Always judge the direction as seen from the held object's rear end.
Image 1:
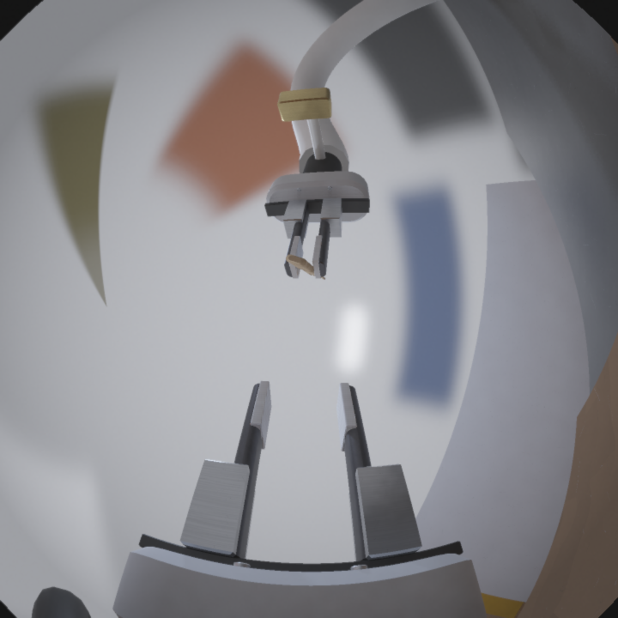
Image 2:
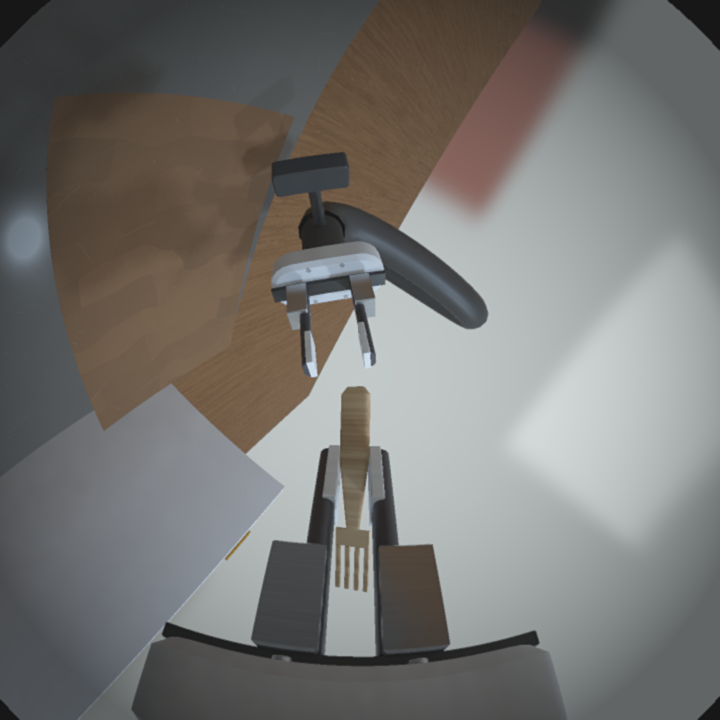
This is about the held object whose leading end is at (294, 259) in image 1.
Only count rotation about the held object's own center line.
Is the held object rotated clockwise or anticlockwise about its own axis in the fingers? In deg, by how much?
18 degrees anticlockwise
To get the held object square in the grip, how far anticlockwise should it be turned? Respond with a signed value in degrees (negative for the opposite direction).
-18
